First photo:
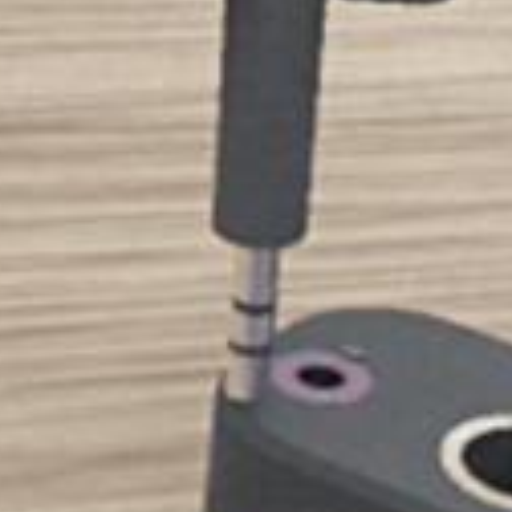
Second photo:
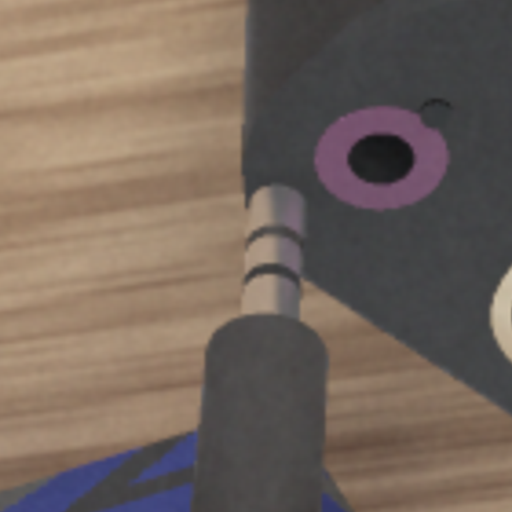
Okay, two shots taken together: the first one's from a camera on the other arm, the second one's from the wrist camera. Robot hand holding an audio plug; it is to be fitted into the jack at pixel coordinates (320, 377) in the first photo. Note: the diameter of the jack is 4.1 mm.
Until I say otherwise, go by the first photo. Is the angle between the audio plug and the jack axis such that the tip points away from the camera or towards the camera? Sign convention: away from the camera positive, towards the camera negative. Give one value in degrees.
1
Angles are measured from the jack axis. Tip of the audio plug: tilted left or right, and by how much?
Right by 2°
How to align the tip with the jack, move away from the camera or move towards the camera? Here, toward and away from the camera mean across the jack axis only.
away
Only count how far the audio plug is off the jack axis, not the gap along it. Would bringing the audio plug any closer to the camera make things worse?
Yes
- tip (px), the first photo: (247, 395)
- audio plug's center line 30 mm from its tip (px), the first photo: (274, 14)
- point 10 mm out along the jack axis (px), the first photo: (336, 261)
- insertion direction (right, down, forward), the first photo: [-0.09, 0.78, 0.62]
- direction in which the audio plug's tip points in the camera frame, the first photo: [-0.06, 0.78, 0.63]
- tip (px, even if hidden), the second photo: (278, 201)
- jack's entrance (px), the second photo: (381, 158)
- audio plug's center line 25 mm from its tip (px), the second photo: (256, 496)
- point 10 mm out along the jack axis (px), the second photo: (384, 268)
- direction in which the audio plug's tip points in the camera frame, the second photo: [0.07, -0.70, 0.71]
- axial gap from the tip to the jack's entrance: 0.2 mm
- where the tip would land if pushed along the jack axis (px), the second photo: (278, 199)
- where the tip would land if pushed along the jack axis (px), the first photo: (247, 397)
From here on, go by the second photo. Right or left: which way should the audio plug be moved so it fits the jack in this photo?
right
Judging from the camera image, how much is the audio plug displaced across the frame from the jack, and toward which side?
6.3 mm toward the left
